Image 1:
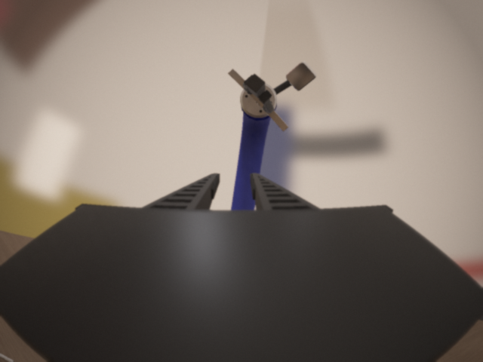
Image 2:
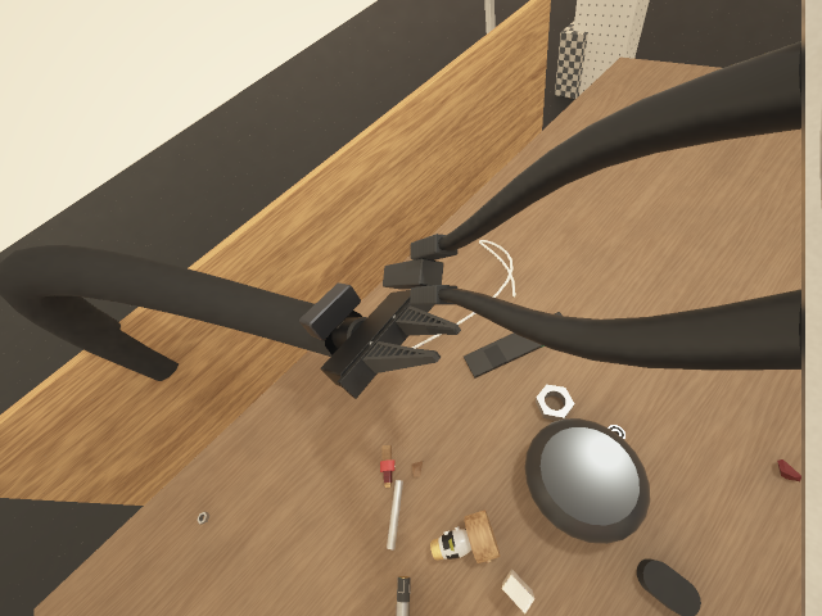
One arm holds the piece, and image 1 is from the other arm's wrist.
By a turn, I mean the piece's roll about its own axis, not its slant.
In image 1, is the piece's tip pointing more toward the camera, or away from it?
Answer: toward
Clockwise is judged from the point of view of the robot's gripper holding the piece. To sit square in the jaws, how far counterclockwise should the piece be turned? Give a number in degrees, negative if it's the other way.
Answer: 6
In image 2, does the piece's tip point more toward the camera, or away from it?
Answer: away
